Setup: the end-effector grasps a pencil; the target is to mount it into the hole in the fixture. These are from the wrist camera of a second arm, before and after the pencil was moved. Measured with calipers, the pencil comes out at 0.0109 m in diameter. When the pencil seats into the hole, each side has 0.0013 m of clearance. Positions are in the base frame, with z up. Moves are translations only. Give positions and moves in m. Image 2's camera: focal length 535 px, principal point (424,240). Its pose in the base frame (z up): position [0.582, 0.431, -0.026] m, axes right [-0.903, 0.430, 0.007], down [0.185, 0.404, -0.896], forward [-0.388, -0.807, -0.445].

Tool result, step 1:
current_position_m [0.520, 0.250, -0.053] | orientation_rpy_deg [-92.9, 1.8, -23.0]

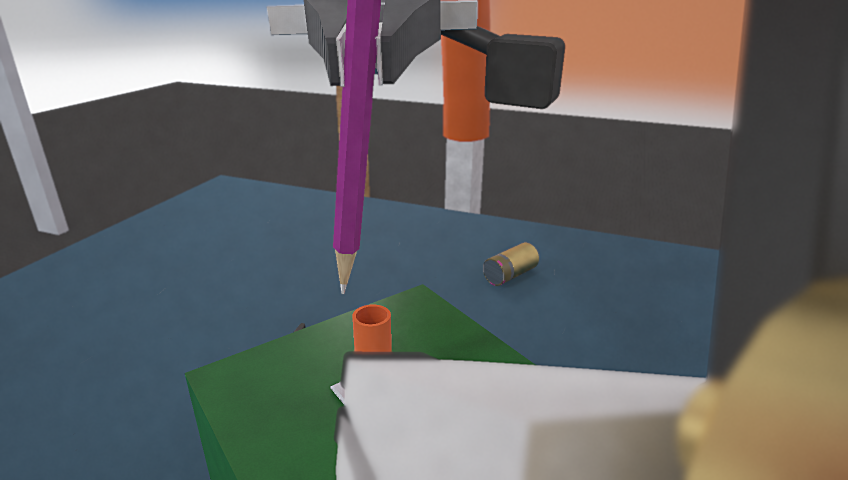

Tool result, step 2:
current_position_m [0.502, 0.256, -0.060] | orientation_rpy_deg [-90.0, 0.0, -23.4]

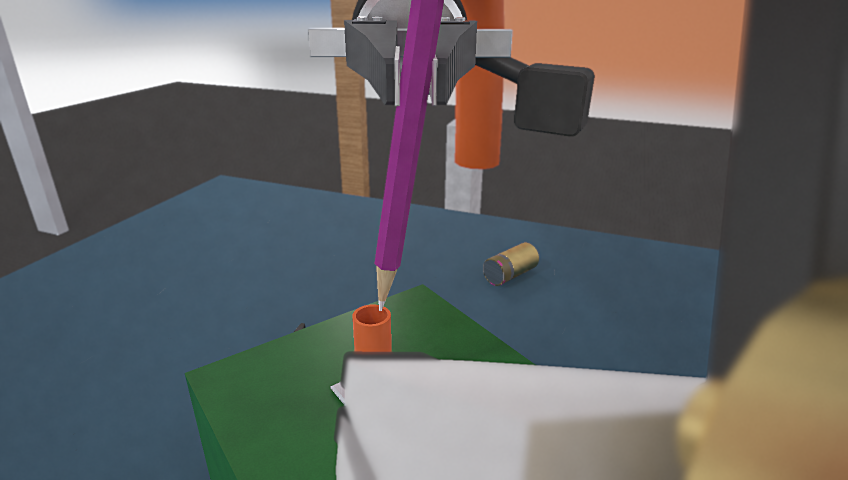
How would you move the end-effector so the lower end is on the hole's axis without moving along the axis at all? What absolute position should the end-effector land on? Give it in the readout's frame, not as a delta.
[0.507, 0.257, -0.060]
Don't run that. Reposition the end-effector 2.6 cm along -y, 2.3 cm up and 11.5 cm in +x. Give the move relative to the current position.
[0.115, -0.026, 0.023]
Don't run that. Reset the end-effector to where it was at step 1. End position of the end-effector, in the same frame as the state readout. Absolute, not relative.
[0.520, 0.250, -0.053]
